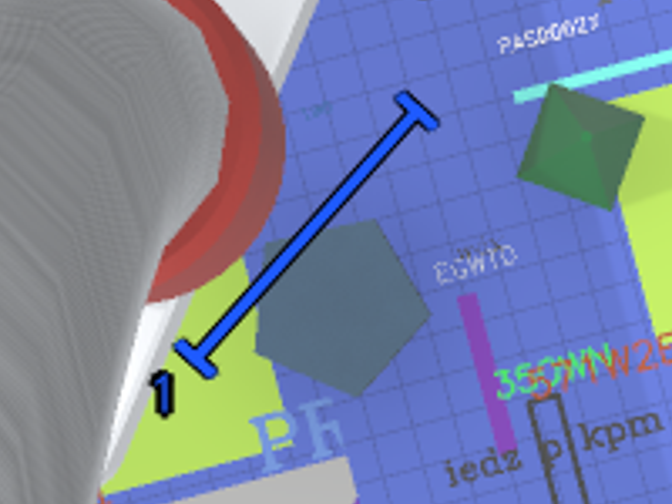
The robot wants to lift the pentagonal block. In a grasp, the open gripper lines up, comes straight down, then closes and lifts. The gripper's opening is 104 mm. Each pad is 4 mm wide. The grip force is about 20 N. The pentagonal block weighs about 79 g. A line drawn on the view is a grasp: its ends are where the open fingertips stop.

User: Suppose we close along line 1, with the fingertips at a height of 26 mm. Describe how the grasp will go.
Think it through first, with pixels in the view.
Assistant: Open fingertips: [195, 358] and [416, 111]
Way in: clear.
The fingers overlap it by 18 mm from their tips.
They meet a corner or a slope.
That's too steep for friction to hold.
Answer: It slips out as the fingers close.
